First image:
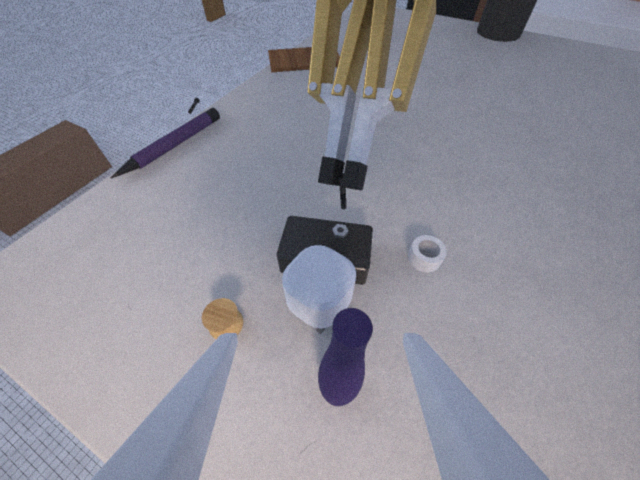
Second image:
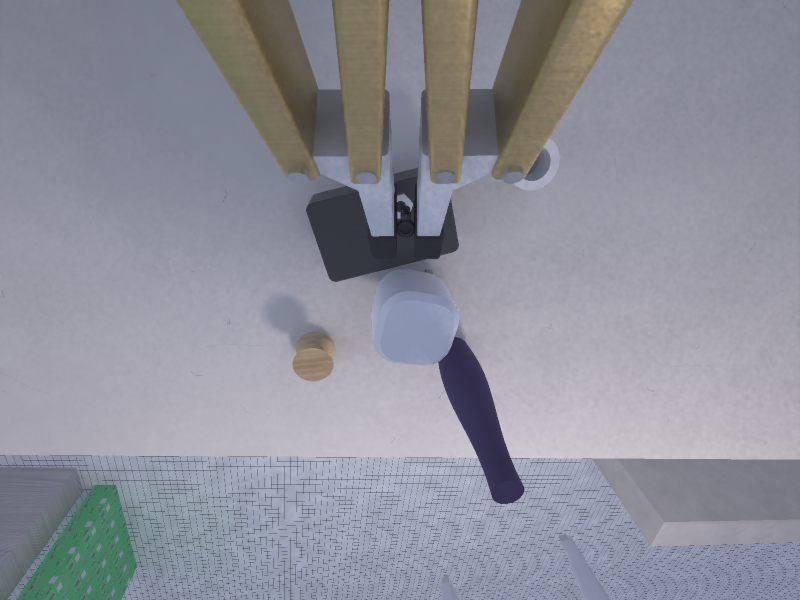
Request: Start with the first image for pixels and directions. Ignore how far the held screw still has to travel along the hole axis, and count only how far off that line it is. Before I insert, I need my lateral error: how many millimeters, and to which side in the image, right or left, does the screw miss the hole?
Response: 0.9 mm, right

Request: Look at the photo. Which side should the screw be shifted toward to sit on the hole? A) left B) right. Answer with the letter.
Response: A

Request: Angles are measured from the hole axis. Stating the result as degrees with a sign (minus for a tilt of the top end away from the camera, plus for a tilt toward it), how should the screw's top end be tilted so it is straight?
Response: +2°

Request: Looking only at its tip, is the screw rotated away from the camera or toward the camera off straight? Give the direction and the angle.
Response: Toward the camera, 2°

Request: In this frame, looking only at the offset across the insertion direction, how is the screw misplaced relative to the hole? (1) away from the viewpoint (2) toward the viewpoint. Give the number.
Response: 1

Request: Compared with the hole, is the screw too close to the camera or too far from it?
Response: Too far

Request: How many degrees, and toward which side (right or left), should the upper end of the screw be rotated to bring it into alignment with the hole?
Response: 6° to the right

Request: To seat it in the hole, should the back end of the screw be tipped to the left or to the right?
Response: right

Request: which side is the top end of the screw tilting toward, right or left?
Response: left
